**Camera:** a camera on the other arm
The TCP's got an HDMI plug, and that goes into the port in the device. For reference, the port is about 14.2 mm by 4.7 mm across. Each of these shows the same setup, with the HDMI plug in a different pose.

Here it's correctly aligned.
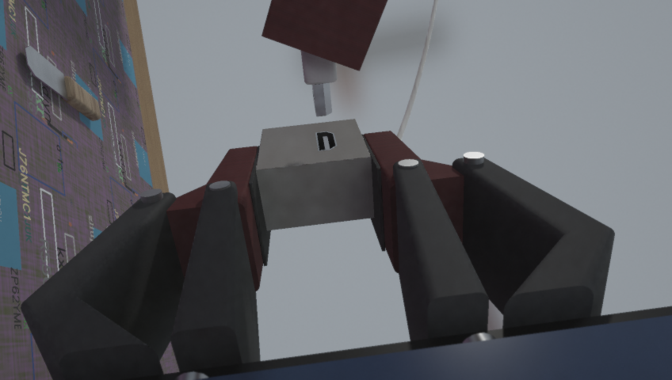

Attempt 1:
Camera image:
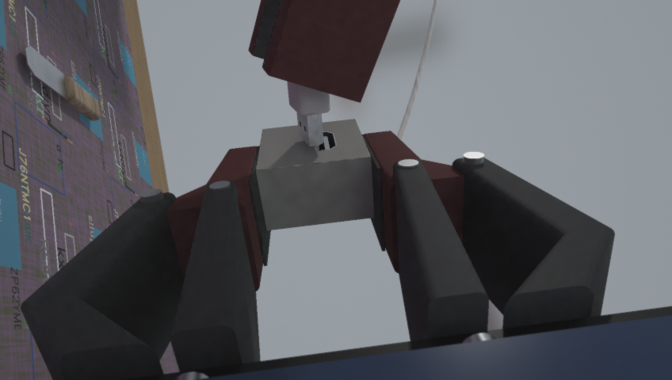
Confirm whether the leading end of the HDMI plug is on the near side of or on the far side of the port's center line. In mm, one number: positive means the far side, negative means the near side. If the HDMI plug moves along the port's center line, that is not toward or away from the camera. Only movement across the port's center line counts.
-3
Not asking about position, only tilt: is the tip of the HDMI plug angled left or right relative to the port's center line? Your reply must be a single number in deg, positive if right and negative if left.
-1.9
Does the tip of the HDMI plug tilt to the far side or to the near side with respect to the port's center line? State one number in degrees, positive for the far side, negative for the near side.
-5.3
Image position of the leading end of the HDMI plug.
(311, 139)
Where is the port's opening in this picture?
(326, 140)
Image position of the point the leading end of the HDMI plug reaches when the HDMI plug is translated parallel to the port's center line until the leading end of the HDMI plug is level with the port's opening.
(312, 145)
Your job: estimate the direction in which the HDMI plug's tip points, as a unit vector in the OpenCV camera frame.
[0.06, 0.92, 0.38]
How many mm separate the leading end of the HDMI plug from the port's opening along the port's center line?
2 mm

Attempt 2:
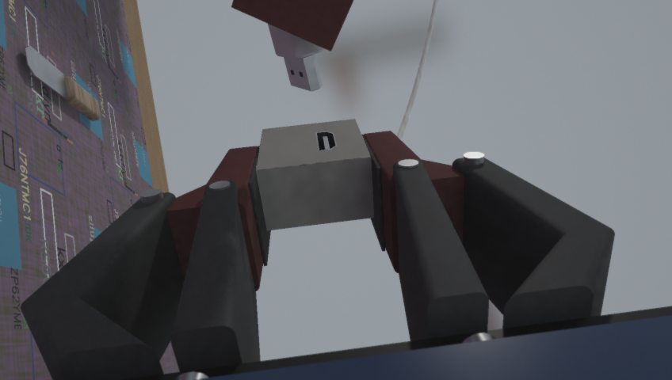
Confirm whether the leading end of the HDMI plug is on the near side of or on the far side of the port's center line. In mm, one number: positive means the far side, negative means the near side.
0
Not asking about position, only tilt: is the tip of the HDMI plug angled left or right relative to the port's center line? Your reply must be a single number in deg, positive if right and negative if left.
+7.3
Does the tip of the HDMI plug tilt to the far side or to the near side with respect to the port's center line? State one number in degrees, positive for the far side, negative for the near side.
-1.8
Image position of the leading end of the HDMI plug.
(307, 86)
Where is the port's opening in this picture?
(326, 140)
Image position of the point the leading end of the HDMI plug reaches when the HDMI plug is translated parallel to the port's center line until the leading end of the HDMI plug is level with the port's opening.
(314, 142)
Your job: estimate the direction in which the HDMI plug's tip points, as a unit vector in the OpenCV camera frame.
[0.21, 0.87, 0.44]
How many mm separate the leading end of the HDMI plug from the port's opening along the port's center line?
16 mm

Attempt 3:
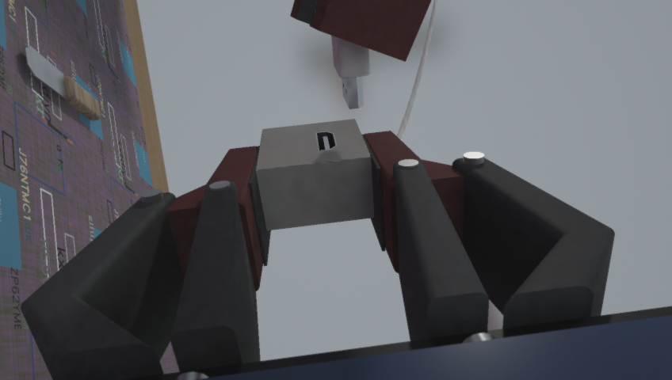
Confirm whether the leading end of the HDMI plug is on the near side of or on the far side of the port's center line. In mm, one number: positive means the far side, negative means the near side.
+5
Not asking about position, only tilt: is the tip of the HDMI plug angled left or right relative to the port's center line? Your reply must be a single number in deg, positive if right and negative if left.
0.0
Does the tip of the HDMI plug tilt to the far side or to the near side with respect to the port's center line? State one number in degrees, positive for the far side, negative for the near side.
0.0
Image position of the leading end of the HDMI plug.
(353, 101)
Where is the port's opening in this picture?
(326, 140)
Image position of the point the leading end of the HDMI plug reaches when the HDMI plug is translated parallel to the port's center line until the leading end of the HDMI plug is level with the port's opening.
(355, 131)
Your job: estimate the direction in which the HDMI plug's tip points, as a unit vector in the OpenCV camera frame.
[0.08, 0.88, 0.46]
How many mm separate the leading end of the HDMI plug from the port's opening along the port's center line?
9 mm

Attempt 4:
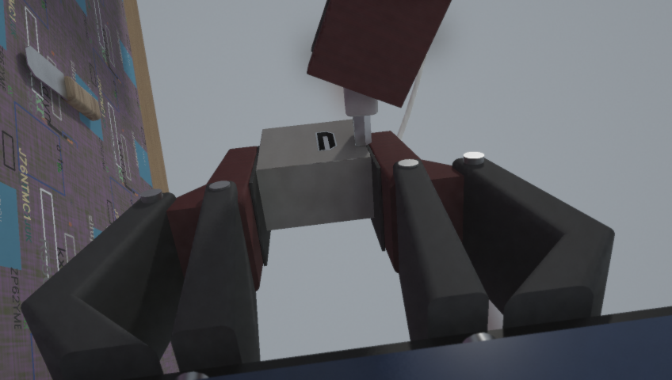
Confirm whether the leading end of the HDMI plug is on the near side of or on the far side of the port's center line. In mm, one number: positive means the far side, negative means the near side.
-2
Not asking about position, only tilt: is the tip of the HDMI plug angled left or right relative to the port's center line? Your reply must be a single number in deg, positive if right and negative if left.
0.0
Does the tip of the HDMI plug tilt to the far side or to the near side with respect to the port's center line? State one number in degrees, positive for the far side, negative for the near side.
0.0
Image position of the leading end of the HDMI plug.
(362, 137)
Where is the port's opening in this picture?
(326, 140)
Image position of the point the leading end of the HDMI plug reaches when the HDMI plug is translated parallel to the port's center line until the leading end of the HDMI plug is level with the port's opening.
(362, 140)
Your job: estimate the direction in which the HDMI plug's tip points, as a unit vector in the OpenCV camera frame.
[0.08, 0.88, 0.46]
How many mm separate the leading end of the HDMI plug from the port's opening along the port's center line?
1 mm

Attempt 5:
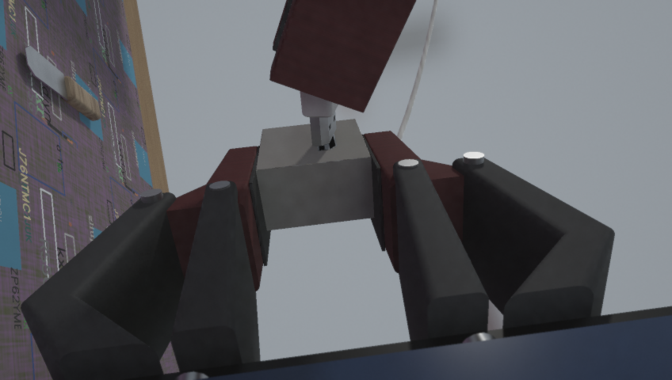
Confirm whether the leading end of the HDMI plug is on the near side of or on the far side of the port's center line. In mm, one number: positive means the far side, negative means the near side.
0
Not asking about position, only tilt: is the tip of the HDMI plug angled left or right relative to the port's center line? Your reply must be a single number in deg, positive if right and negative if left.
-1.3
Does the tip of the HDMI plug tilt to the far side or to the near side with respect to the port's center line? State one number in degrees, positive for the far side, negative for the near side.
+4.1
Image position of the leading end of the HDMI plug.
(325, 135)
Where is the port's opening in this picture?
(326, 140)
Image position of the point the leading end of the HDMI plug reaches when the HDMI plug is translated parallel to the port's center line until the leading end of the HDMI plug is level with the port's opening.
(326, 140)
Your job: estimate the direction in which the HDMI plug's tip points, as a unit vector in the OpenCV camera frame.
[0.06, 0.85, 0.53]
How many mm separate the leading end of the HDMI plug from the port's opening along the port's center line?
1 mm
